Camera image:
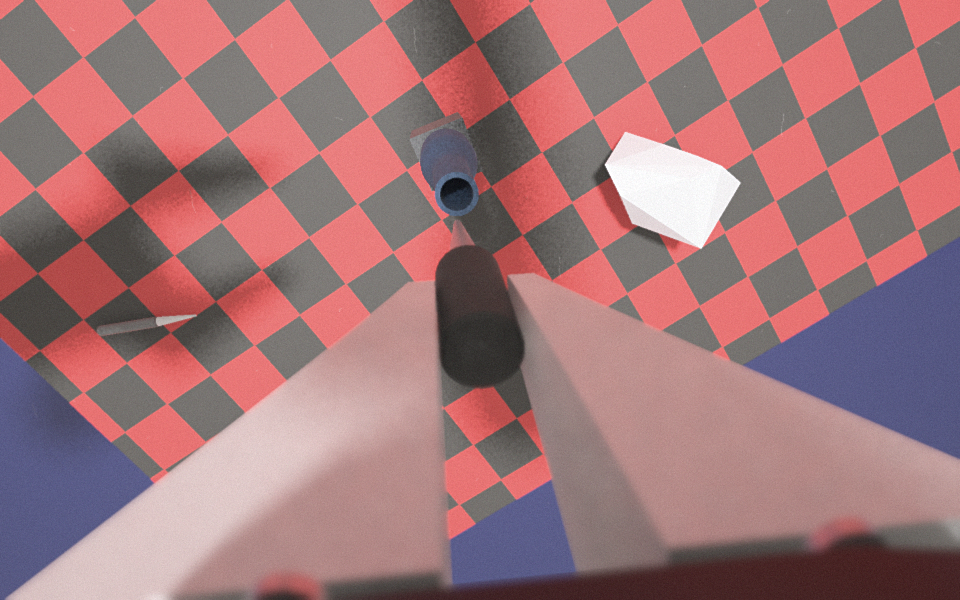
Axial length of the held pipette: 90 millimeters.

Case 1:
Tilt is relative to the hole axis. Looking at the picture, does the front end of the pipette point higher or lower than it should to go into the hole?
higher
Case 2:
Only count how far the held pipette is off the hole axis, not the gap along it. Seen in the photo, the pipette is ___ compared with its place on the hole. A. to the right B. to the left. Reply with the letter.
B
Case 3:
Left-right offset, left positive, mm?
0.6 mm
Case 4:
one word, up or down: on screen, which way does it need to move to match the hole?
up
